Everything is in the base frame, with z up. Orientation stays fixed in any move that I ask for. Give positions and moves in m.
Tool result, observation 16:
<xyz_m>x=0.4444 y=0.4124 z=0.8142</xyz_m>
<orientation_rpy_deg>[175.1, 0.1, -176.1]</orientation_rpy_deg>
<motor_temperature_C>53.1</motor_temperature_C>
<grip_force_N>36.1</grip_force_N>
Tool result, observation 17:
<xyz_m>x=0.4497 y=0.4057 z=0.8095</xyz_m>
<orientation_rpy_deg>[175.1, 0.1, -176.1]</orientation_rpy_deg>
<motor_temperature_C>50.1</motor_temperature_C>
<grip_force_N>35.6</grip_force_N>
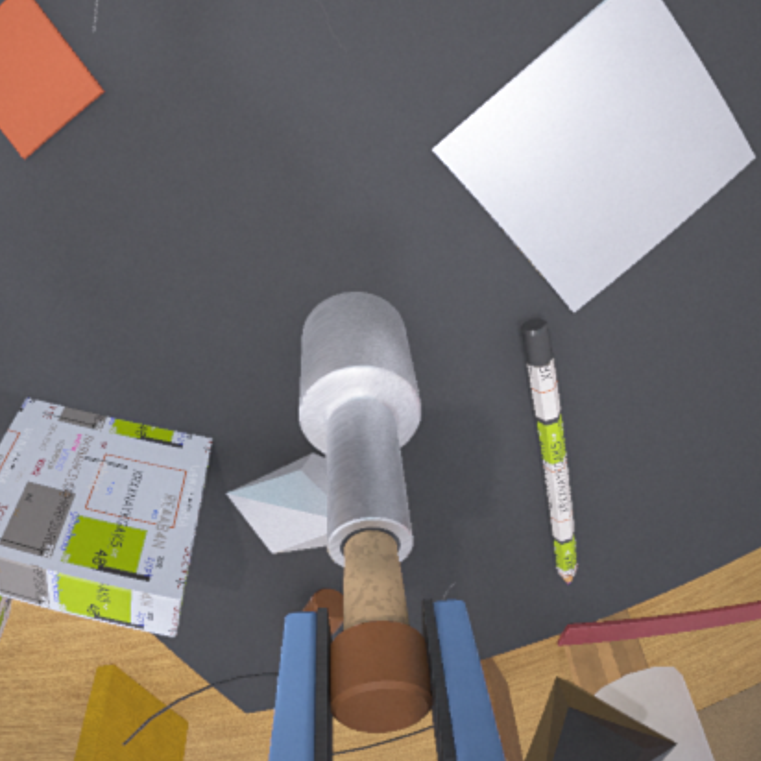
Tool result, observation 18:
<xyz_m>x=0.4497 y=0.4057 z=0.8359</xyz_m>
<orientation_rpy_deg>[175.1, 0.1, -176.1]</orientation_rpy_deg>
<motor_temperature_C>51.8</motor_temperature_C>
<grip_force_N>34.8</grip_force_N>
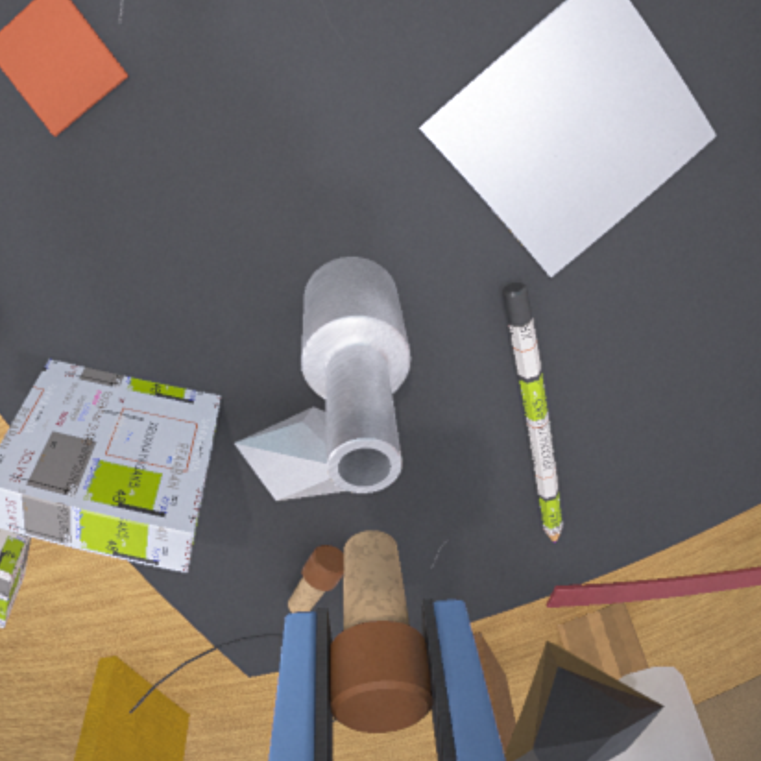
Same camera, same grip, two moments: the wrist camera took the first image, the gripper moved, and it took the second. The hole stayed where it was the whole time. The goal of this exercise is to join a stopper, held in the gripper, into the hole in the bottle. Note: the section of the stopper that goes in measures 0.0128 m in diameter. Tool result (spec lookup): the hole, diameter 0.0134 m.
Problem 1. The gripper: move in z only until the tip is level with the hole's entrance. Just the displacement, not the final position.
x=0.0000 y=0.0000 z=-0.0270
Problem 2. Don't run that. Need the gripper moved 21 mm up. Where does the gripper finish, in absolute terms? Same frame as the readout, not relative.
x=0.4497 y=0.4057 z=0.8569
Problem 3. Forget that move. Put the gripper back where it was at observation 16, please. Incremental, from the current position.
x=-0.0053 y=0.0067 z=-0.0217
